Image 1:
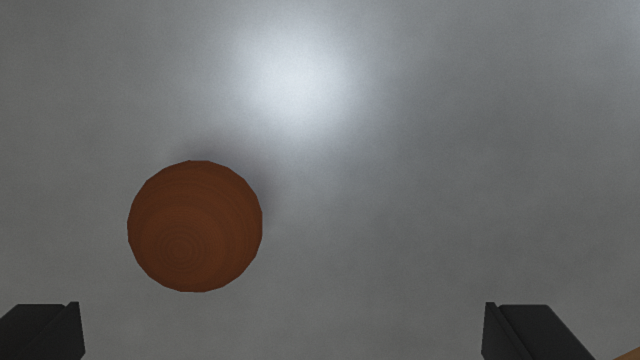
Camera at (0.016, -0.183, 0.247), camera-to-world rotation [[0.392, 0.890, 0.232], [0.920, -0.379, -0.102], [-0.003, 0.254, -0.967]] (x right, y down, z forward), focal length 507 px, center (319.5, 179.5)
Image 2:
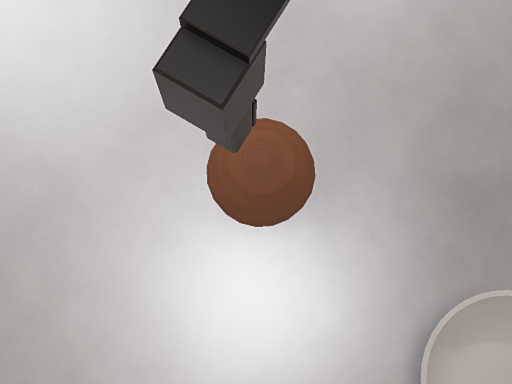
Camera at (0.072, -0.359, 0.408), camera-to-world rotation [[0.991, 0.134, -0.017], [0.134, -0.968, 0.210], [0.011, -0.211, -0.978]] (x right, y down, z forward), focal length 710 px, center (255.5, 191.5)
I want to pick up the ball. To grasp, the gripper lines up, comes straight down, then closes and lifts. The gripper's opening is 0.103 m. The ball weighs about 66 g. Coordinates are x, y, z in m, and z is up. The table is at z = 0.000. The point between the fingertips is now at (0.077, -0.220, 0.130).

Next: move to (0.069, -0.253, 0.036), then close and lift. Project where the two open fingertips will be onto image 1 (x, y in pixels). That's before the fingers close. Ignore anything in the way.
(106, 226) and (340, 226)

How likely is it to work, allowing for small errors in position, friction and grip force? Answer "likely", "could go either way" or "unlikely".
likely

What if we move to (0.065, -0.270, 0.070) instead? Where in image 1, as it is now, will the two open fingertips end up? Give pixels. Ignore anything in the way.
(25, 262) and (297, 262)

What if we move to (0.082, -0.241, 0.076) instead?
(106, 281) and (386, 281)
